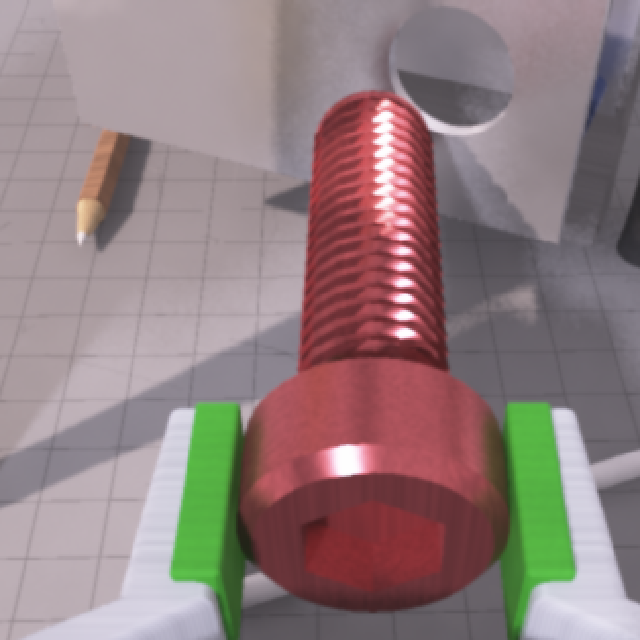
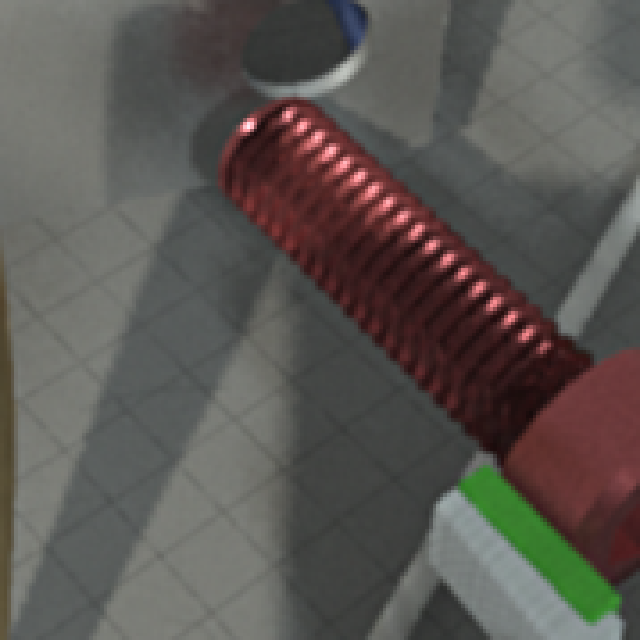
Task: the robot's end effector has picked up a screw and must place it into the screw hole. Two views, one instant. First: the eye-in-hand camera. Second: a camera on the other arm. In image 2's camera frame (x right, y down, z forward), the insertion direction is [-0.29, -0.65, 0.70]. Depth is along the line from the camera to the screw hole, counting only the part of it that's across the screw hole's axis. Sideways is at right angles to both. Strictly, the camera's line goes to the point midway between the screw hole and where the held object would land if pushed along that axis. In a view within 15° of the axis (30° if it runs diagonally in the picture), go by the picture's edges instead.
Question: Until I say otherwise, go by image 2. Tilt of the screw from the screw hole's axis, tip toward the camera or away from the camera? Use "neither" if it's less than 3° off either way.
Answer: Toward
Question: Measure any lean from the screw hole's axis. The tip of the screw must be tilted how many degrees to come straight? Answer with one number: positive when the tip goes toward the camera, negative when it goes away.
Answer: -7°
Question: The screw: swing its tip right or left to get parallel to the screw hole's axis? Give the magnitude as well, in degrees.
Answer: Right, 20°
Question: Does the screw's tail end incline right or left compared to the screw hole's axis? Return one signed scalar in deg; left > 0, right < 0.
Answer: -20
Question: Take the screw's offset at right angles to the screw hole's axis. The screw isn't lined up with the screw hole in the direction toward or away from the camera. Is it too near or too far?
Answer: Too far
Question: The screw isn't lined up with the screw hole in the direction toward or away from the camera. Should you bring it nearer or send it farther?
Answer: Nearer
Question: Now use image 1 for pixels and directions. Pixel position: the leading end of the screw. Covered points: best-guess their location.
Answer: (373, 143)
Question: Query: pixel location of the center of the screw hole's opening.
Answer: (450, 74)
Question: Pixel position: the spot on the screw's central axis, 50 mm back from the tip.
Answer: (373, 353)
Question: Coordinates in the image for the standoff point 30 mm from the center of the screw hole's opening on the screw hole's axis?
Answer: (383, 171)
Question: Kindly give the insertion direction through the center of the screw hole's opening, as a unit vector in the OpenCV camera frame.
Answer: [0.37, -0.71, 0.60]
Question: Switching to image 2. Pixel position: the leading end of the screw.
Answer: (266, 145)
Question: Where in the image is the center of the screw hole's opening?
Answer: (308, 47)
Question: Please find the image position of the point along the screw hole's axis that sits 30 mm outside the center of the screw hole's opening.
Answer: (370, 186)
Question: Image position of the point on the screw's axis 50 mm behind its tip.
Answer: (488, 357)
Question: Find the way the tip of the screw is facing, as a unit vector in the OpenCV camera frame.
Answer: [-0.62, -0.55, 0.56]
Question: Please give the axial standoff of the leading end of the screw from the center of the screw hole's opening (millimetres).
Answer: 9.9 mm
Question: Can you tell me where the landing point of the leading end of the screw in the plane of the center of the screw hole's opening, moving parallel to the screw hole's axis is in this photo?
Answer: (248, 101)
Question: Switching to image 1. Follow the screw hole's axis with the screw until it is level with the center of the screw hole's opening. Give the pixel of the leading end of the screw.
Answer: (394, 114)
